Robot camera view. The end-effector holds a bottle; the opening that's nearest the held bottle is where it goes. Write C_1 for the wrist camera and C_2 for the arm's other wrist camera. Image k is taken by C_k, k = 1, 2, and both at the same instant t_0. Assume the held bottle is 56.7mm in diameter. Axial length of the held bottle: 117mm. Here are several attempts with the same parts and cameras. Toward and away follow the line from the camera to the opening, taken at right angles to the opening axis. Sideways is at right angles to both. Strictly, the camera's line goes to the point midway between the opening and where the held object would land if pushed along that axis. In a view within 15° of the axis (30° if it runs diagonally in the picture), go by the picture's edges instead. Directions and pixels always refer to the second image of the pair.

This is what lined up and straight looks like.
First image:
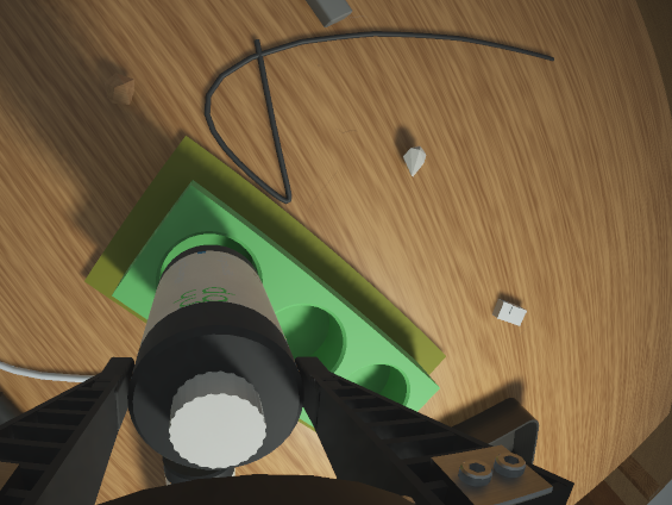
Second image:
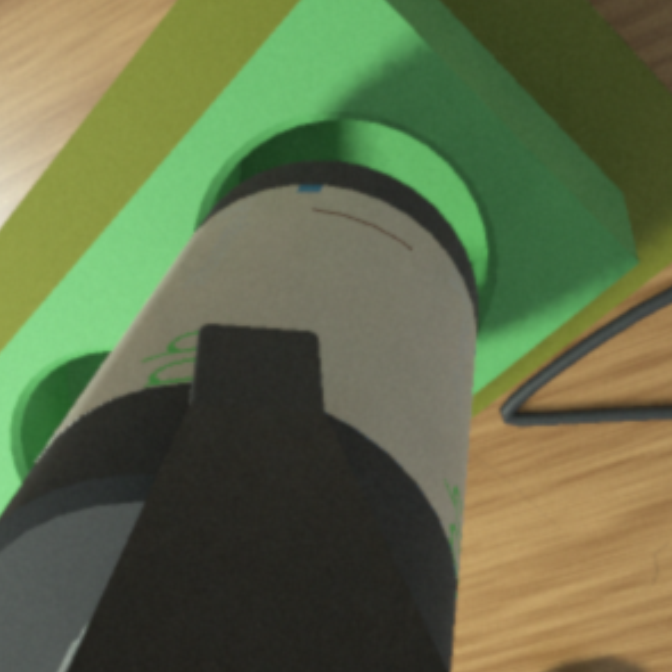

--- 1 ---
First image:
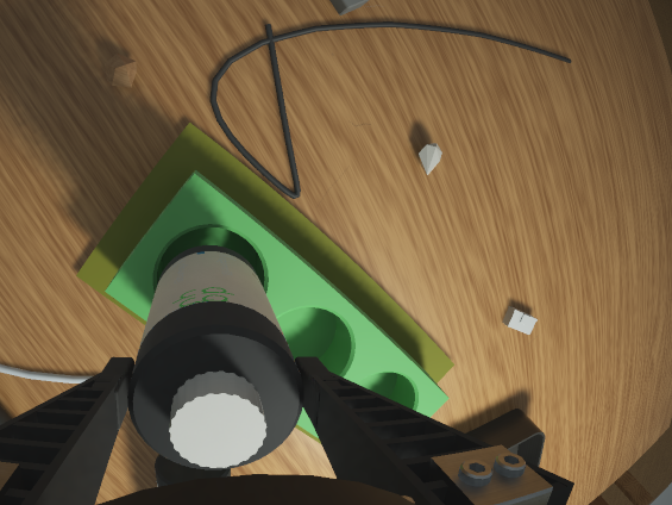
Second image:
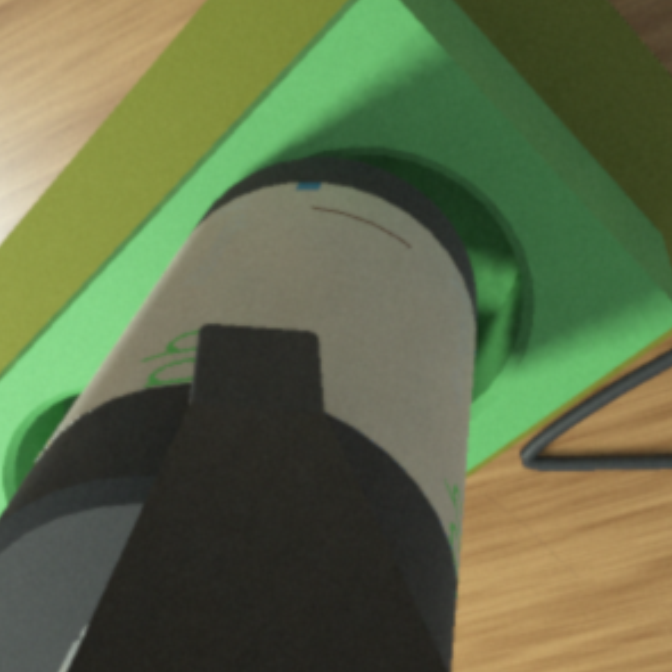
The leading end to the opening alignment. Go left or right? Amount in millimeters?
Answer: Right, 8 mm

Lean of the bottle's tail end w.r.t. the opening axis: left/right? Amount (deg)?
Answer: 0 degrees

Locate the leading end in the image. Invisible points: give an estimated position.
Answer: (327, 300)

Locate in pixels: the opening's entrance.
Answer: (365, 310)

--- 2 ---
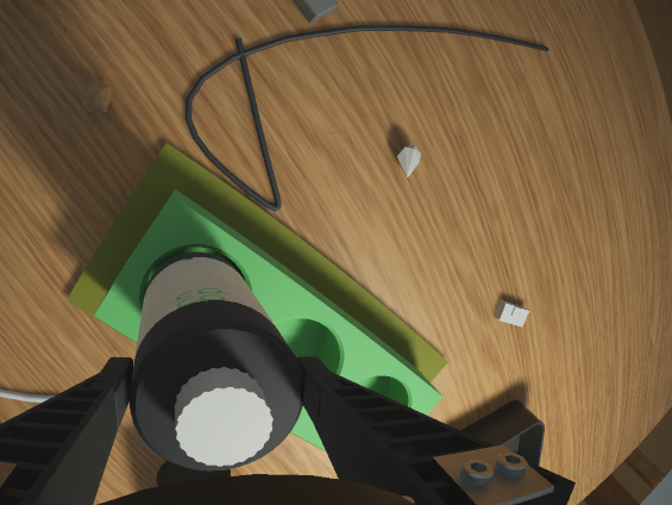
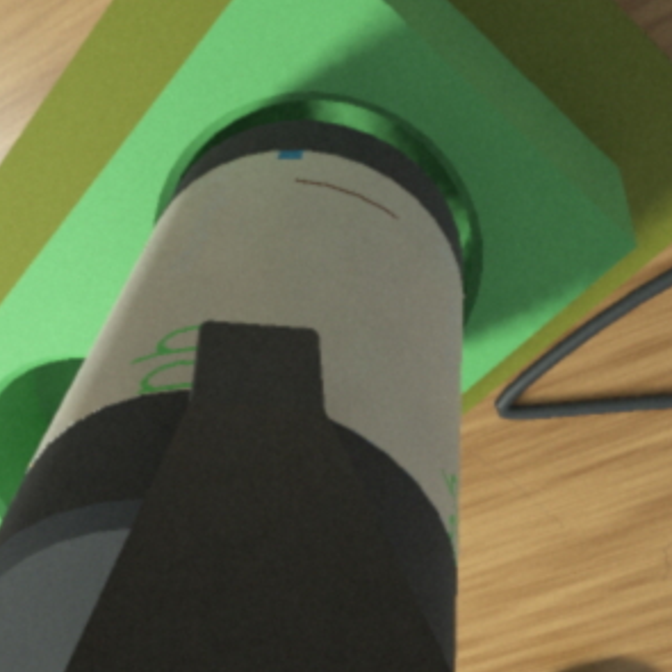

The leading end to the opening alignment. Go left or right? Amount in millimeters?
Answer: 0 mm

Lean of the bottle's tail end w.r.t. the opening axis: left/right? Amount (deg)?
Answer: Right, 3 degrees

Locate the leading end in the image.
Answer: (310, 264)

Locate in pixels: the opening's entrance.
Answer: (314, 260)

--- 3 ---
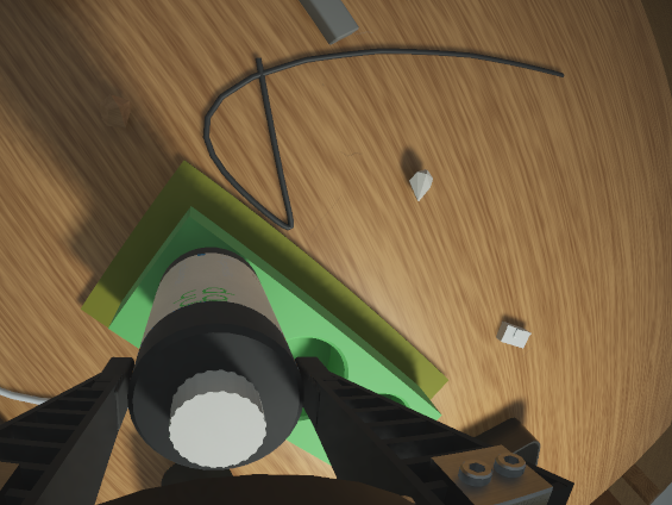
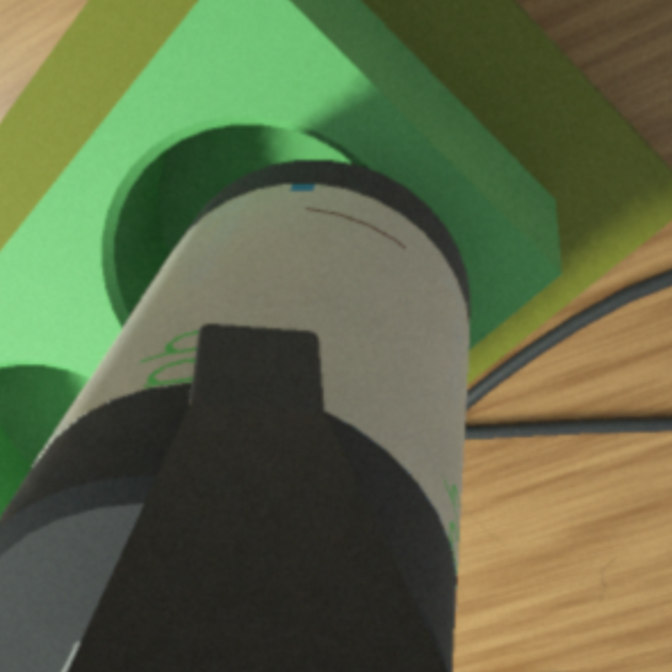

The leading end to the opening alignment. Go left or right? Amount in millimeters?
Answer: Left, 13 mm

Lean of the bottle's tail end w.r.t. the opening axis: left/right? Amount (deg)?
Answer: Right, 1 degree

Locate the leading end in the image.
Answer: (320, 302)

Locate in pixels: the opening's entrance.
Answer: (254, 277)

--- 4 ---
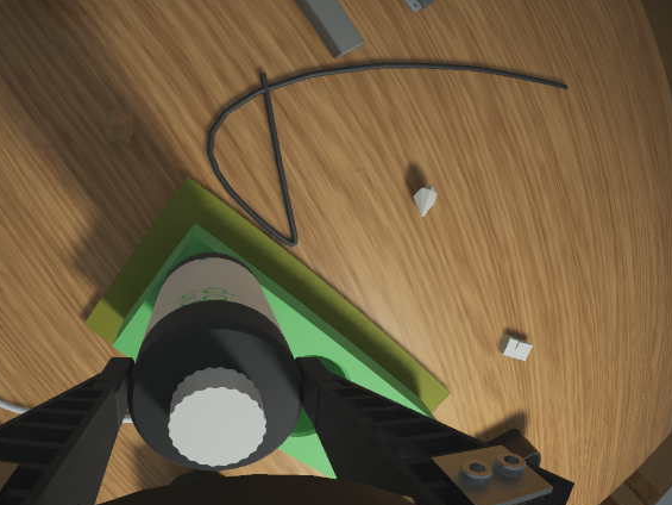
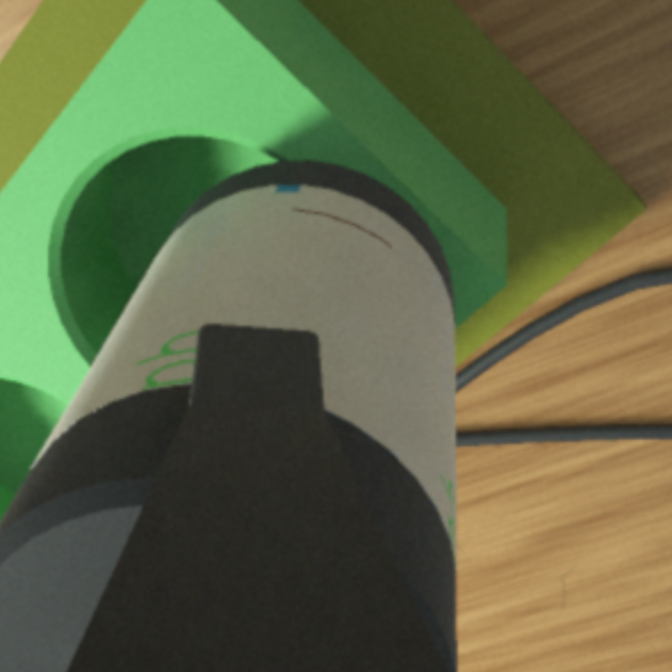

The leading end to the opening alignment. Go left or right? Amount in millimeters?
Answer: Left, 19 mm

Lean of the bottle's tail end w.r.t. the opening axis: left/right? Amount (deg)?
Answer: Right, 2 degrees

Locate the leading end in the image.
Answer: (304, 302)

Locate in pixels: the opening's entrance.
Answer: (201, 289)

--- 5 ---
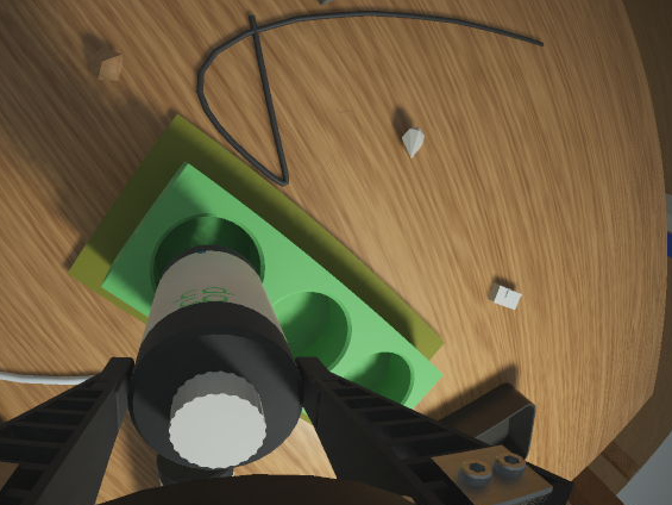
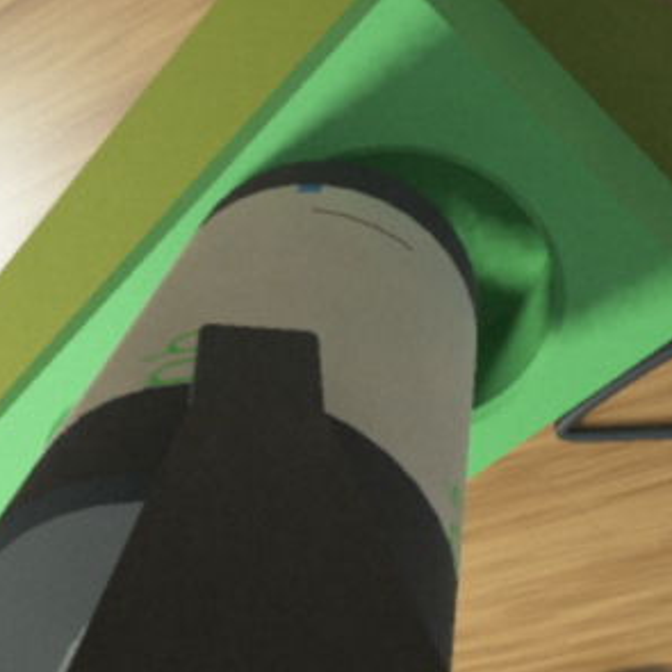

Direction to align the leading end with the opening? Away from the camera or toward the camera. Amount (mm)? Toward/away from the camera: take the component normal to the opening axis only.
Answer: Toward, 2 mm

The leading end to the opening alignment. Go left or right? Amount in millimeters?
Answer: Right, 12 mm

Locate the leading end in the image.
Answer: (328, 303)

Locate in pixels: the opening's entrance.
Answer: (395, 304)
